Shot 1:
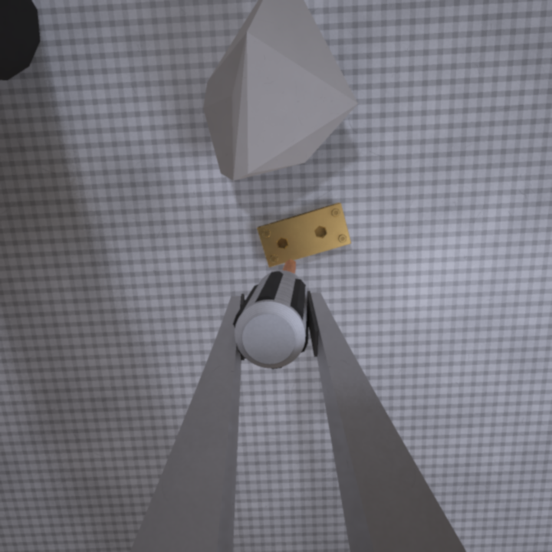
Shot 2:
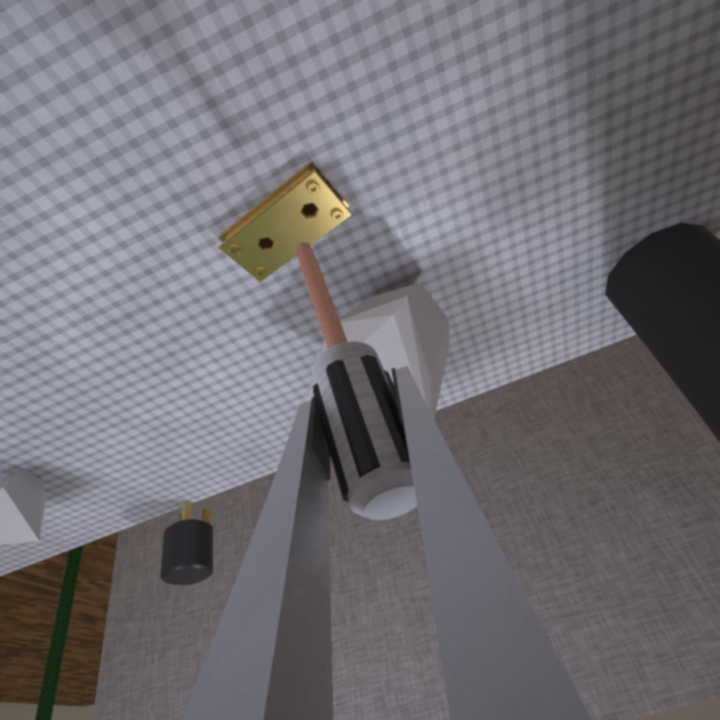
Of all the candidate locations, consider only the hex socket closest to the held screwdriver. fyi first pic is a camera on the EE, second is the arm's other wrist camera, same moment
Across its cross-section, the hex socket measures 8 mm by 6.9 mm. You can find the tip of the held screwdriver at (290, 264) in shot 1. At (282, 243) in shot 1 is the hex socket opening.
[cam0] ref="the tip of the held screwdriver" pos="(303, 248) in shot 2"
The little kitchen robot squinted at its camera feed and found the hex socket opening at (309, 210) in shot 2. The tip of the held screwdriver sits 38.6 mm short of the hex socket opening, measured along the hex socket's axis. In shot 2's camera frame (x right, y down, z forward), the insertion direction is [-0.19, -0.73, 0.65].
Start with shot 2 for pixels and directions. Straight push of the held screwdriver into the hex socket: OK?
Not yet. Swing the held screwdriver's back end 5° to the left, pivoting on its tip. Twist it 14° anticlockwise, as seen from its back end. Move the held screwdriver 6.4 mm to the right and 6.7 mm further from the camera. Then guide it straight in.
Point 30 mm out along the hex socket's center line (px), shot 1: (282, 249)
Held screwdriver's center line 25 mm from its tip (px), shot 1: (288, 273)
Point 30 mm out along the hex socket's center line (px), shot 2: (318, 246)
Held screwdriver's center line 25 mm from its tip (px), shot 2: (316, 283)
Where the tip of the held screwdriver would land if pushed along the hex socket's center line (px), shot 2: (294, 201)
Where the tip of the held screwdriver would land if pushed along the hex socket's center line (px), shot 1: (289, 254)

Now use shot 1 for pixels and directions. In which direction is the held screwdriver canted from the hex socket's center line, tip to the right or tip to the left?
Right

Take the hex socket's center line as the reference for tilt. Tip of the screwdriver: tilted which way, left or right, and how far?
5° to the right
